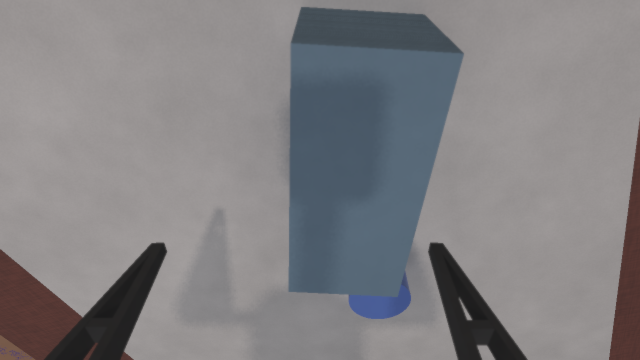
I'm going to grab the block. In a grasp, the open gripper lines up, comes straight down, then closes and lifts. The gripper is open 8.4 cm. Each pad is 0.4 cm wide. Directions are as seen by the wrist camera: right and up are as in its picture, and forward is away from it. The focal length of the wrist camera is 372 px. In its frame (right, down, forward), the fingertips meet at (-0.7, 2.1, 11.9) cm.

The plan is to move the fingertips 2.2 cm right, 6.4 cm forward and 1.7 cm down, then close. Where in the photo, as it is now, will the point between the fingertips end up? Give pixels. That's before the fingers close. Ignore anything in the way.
(349, 259)

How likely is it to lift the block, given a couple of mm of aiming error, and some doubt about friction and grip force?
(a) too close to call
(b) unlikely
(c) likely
b
